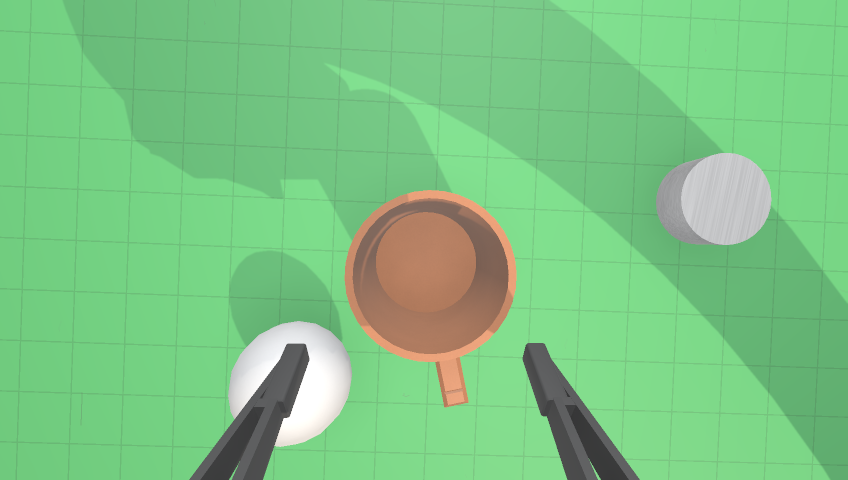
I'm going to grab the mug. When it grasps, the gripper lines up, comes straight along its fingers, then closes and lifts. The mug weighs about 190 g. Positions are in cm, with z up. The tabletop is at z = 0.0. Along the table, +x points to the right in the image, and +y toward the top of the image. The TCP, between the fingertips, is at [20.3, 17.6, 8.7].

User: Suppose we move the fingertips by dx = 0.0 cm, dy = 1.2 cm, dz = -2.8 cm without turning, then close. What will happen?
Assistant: It's held firmly, and lifts cleanly.

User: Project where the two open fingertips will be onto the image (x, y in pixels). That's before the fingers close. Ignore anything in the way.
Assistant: [327, 308] and [506, 308]

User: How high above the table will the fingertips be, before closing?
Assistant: 6.0 cm

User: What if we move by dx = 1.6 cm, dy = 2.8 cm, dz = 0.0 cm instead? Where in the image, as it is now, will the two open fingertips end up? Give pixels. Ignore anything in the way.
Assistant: [345, 285] and [560, 286]

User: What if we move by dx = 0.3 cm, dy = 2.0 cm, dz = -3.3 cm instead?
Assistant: [334, 290] and [508, 290]

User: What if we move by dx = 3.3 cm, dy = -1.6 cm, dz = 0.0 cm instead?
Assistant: [387, 389] and [600, 388]

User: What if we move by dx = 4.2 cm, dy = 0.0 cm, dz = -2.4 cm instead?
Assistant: [410, 334] and [592, 334]

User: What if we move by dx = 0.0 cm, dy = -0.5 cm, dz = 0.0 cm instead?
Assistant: [308, 362] and [523, 362]

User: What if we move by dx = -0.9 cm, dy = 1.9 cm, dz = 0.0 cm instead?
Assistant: [287, 306] and [503, 307]

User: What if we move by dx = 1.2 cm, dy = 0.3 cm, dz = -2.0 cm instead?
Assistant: [347, 329] and [535, 329]

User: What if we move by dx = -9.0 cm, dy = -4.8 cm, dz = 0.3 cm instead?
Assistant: [83, 473] and [308, 471]
